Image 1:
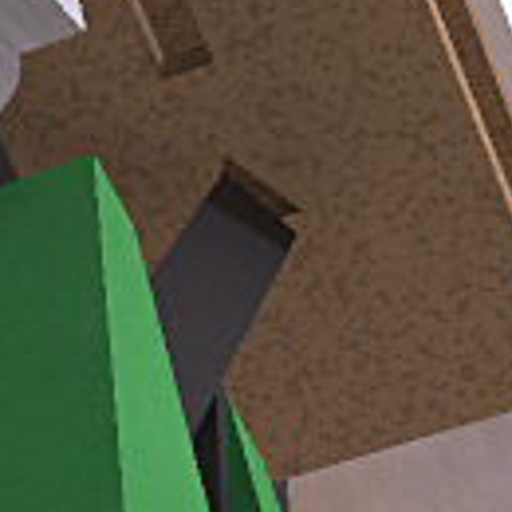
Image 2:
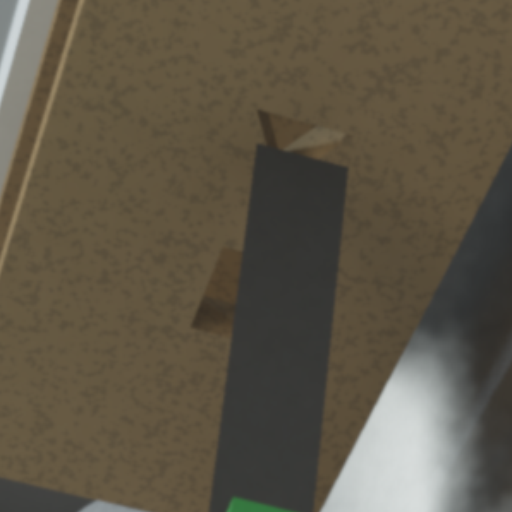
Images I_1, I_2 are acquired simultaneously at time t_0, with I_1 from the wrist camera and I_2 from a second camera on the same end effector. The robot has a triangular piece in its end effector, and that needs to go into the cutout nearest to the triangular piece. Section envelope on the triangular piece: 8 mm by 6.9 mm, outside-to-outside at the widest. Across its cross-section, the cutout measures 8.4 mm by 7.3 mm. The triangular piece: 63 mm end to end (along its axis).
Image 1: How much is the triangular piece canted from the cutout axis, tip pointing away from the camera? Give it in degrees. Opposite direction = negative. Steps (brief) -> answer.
Tip at (243, 222)
30 mm back along its center line: (179, 326)
If it were straight, that would be at (225, 422)
The difference has a component of 82.9 px closer to the camera
At about 12.06 px/mm, that's 82.9 / 12.06 = 6.9 mm
Its back end leans asin(6.9 / 30) = 13° that way, so its tip points farther from the camera
Final answer: 13
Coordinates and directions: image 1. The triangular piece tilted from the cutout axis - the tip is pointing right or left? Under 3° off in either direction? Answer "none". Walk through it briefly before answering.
Tip at (243, 222)
30 mm back along its center line: (179, 326)
If it were straight, that would be at (225, 422)
The difference has a component of 54.4 px left
At about 14.13 px/mm, that's 54.4 / 14.13 = 3.8 mm
Its back end leans asin(3.8 / 30) = 7° that way, so its tip points right
Final answer: right
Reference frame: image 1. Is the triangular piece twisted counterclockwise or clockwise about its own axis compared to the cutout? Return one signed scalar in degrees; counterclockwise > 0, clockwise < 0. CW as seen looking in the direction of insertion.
0
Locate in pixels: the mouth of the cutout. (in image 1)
(245, 202)
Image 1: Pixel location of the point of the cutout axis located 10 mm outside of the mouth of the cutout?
(240, 260)
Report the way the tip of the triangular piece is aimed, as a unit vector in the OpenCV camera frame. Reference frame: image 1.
[0.20, -0.18, 0.96]
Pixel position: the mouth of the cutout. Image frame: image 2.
(295, 144)
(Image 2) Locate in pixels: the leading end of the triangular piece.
(294, 170)
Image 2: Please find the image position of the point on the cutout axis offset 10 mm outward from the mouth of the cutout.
(292, 220)
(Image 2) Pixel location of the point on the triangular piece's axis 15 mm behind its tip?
(276, 322)
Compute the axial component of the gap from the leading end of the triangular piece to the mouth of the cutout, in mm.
3.5
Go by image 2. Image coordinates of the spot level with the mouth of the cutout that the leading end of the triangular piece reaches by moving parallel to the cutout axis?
(295, 144)
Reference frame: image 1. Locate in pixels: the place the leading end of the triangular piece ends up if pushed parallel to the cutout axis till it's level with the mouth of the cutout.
(245, 202)
